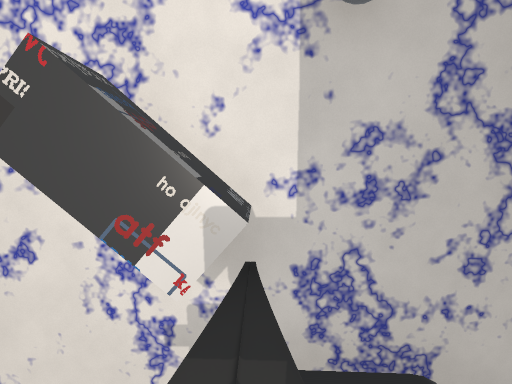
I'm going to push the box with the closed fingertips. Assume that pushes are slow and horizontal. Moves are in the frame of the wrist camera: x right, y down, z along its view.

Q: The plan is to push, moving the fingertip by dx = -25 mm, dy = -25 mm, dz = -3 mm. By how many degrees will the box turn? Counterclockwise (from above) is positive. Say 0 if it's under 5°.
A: 0
